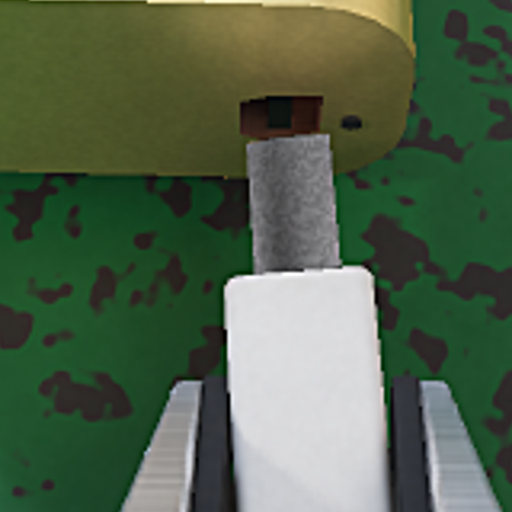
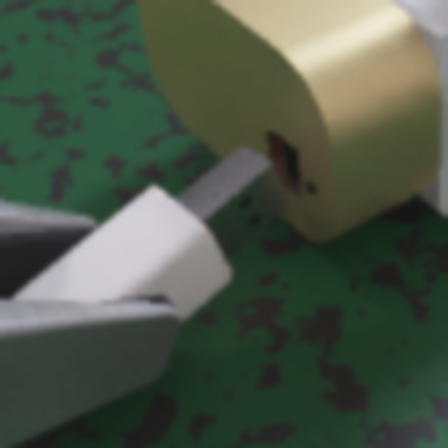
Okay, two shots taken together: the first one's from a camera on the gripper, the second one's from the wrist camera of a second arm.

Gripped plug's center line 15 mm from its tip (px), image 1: x=300, y=318
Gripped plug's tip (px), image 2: x=266, y=170
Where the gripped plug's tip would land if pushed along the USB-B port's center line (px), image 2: x=286, y=161
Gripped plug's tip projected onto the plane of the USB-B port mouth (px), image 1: x=288, y=117
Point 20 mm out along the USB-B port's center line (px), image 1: x=276, y=330
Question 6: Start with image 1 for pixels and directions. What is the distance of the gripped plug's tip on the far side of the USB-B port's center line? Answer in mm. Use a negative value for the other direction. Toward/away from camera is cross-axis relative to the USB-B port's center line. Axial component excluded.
-0.4
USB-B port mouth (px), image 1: x=280, y=119
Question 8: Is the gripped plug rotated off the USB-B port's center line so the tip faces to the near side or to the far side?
Near side
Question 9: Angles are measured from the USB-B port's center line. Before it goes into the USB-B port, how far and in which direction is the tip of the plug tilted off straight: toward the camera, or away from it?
14° toward the camera
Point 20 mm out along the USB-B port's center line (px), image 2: x=145, y=226
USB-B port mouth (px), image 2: x=283, y=161
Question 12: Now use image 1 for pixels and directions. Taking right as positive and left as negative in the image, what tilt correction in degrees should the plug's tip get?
5°
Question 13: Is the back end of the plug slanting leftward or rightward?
It slants rightward.
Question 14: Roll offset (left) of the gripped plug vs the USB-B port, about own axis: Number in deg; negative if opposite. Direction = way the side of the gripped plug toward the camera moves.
3
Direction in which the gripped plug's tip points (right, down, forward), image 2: [0.70, -0.60, 0.39]
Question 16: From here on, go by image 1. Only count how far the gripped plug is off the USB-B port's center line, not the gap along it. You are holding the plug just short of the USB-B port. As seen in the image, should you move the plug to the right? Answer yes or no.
No
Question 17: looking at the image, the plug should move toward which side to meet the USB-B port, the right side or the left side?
the left side
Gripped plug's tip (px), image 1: x=287, y=146
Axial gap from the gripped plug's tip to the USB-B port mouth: 3.1 mm
